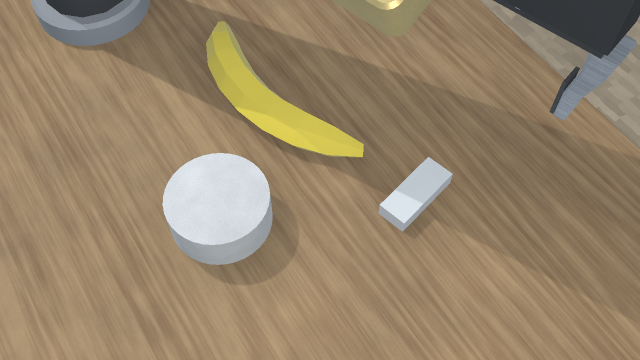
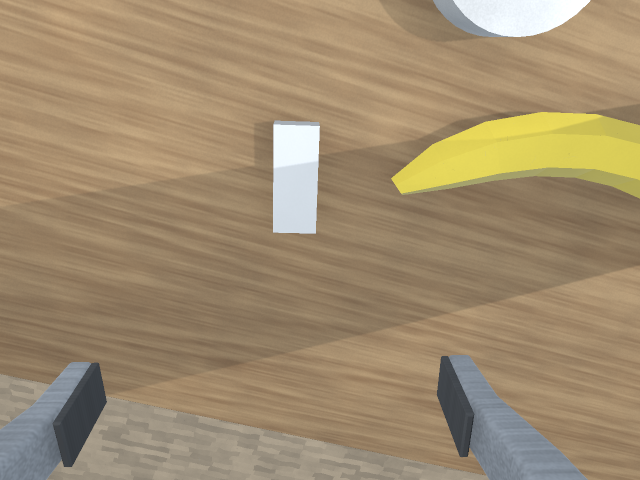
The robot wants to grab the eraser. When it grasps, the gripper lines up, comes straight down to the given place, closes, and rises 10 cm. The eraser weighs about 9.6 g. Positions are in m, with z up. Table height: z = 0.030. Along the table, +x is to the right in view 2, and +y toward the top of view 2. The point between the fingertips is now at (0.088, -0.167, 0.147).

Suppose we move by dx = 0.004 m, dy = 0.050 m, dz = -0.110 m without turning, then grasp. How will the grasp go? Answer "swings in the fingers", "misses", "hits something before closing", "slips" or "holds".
holds

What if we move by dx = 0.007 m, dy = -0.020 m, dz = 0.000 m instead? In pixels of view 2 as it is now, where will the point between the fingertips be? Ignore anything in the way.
(298, 431)

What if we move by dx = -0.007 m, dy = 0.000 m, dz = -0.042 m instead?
(260, 306)

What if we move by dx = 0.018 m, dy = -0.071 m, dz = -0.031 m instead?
(329, 473)

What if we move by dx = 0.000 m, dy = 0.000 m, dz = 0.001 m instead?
(272, 381)

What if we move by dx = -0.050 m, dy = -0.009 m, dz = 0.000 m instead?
(102, 407)

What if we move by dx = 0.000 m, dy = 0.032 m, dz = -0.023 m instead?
(273, 246)

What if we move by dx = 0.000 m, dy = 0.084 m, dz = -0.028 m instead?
(267, 67)
